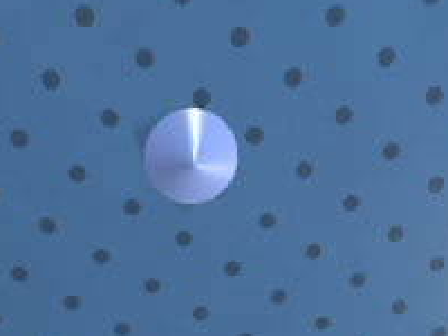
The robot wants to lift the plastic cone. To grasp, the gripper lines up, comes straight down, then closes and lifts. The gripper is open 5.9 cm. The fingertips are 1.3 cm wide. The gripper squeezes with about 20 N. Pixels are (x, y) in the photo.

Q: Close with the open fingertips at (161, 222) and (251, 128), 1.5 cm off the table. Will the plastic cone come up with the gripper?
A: No.
